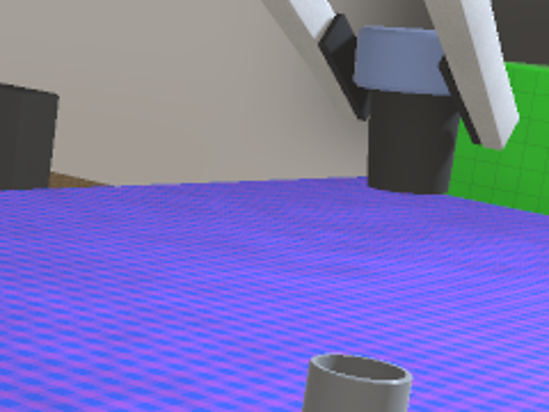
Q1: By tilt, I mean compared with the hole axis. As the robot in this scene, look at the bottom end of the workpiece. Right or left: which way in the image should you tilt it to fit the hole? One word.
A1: left
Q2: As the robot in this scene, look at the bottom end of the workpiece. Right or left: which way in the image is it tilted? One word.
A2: right
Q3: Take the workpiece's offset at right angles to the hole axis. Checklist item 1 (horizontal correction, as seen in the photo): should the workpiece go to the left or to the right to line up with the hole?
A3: Left
